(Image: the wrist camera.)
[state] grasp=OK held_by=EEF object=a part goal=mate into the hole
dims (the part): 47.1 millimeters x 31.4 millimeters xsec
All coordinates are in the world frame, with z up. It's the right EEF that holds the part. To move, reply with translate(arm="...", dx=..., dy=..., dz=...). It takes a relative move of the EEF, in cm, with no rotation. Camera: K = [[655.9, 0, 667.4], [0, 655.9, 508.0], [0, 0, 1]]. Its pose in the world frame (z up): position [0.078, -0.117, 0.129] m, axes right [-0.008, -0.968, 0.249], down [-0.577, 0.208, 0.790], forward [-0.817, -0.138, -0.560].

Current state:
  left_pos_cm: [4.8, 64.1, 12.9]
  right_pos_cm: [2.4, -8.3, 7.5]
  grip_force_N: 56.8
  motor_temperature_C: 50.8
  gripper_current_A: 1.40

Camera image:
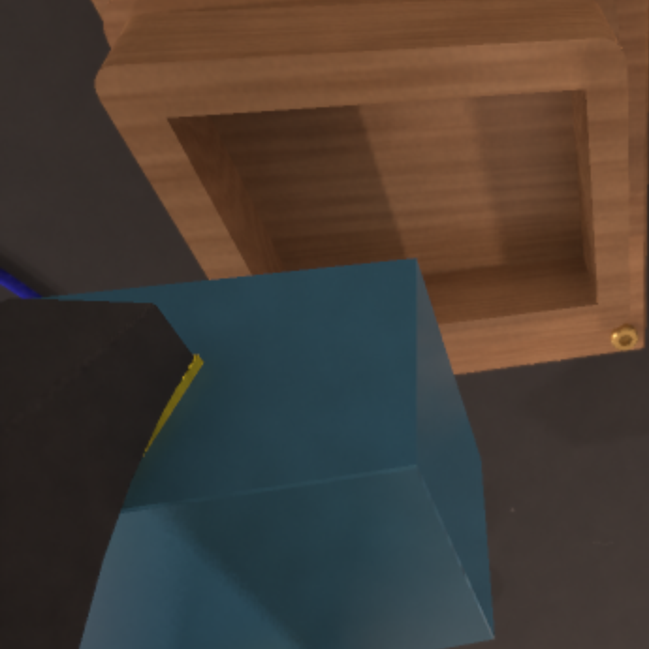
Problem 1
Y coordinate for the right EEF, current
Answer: -8.3
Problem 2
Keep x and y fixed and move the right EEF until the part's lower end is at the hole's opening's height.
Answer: translate(arm="right", dx=0.0, dy=0.0, dz=-2.7)
